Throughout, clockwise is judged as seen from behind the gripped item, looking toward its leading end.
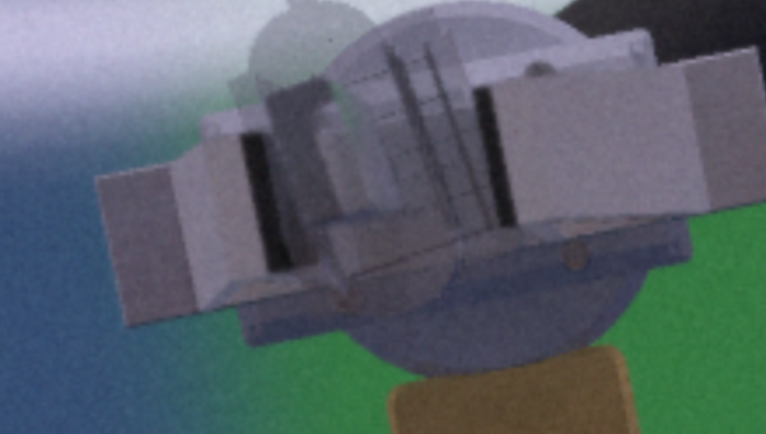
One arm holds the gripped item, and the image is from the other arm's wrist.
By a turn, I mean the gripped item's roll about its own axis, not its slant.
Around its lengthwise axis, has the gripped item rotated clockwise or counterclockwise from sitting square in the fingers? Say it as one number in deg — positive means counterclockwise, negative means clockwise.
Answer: -8.4

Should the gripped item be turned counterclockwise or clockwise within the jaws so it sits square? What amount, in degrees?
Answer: counterclockwise, 8.4 degrees
